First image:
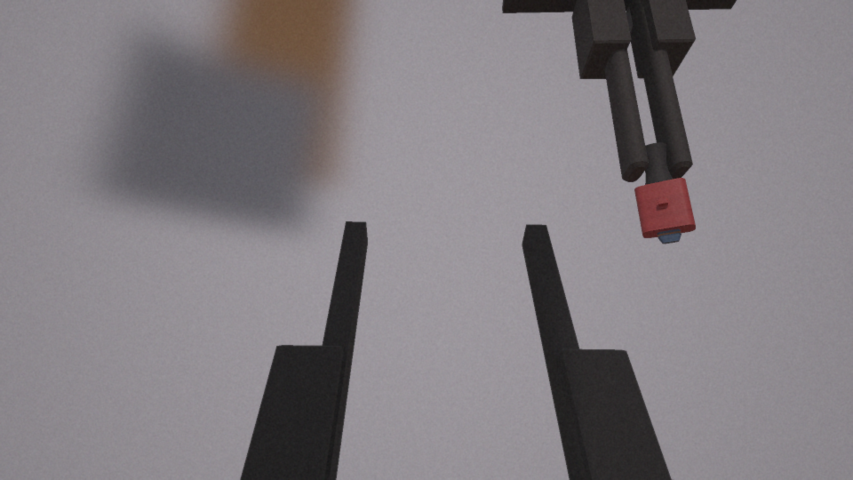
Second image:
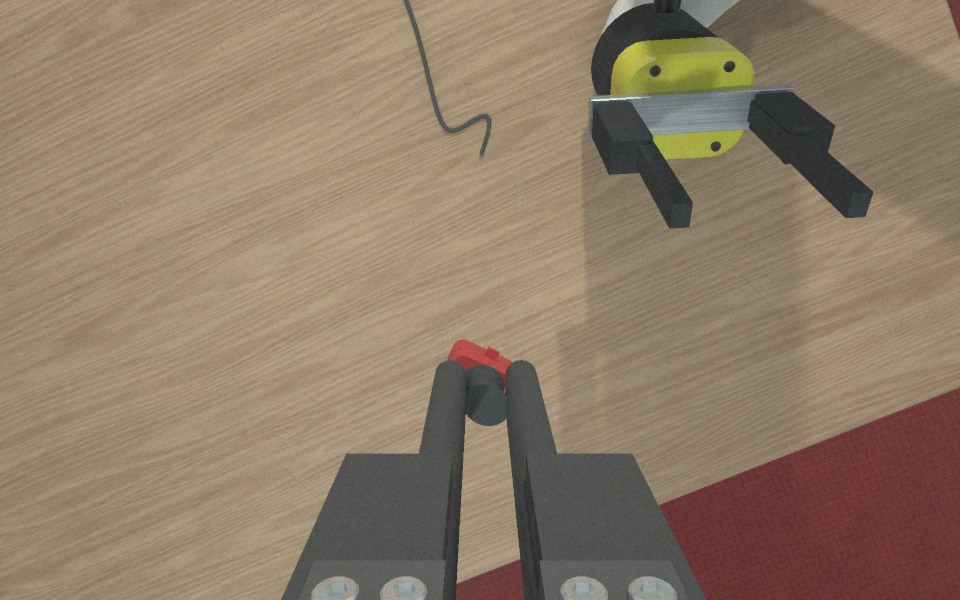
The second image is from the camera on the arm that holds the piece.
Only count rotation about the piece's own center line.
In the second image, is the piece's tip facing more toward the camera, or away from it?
away

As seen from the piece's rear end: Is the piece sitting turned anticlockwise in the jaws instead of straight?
no
